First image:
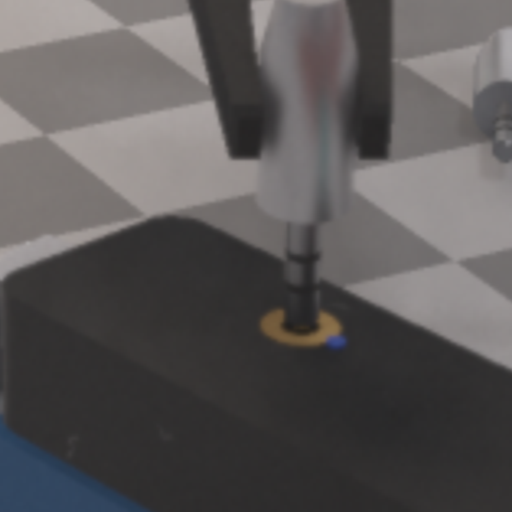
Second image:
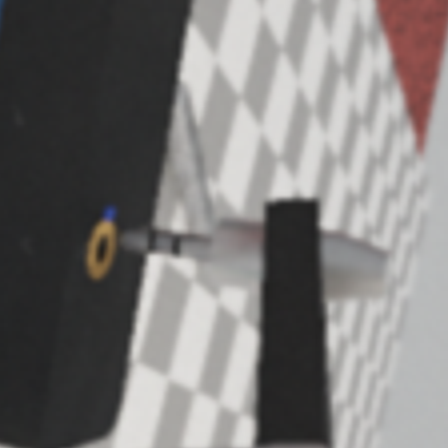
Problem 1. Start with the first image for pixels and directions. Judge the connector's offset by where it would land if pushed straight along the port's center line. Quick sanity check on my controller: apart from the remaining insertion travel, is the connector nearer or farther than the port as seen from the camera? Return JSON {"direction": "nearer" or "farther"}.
{"direction": "nearer"}
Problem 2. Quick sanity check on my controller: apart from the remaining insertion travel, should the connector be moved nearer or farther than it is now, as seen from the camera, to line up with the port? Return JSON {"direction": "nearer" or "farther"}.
{"direction": "farther"}
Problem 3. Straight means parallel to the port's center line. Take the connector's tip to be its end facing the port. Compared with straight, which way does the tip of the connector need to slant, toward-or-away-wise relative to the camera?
Toward the camera
